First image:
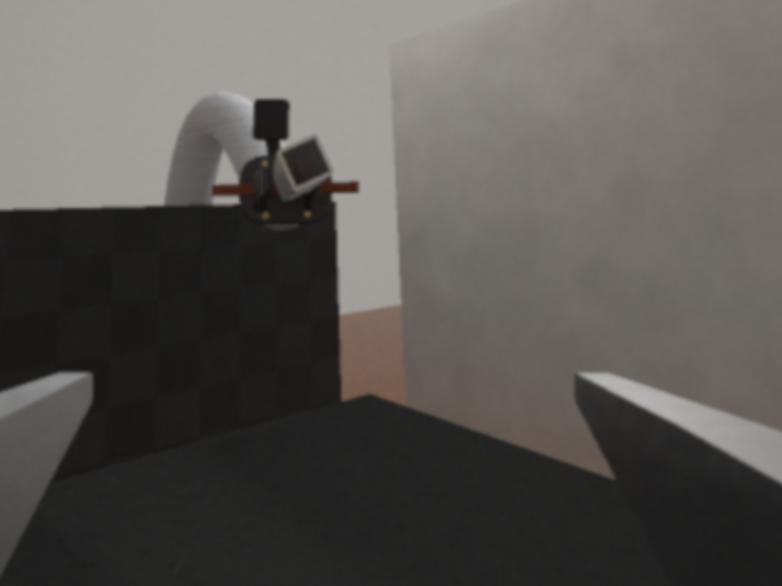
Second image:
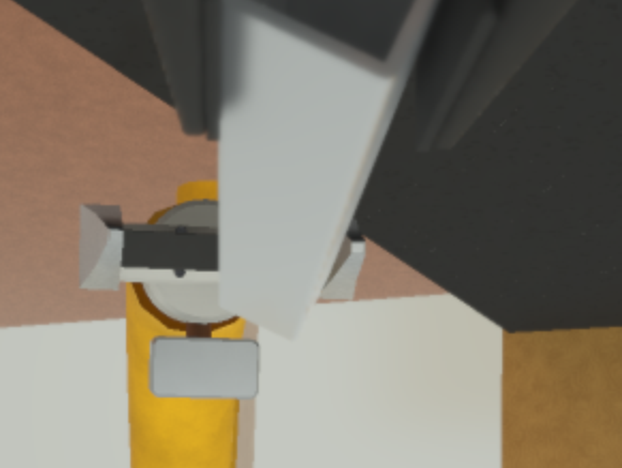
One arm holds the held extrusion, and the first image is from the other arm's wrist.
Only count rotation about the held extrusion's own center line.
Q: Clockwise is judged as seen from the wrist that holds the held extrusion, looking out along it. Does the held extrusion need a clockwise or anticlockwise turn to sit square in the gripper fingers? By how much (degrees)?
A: Anticlockwise, 23 degrees

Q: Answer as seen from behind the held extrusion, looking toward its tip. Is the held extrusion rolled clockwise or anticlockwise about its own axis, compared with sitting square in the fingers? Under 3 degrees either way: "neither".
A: Clockwise

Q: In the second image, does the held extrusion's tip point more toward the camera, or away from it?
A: Away

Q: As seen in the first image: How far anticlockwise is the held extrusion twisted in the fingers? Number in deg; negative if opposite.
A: +23
